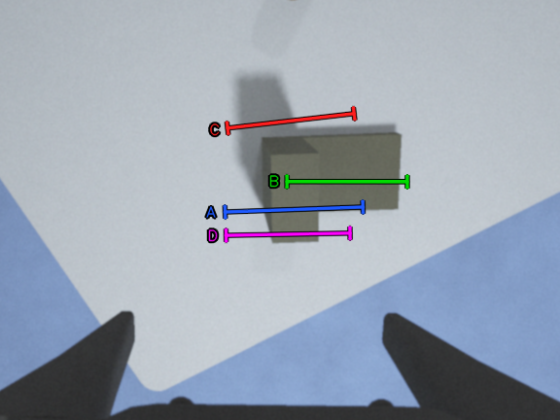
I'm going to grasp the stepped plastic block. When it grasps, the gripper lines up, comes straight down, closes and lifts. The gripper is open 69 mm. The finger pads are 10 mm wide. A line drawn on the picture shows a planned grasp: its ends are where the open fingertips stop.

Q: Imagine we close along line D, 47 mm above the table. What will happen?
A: It's held firmly, and lifts cleanly.
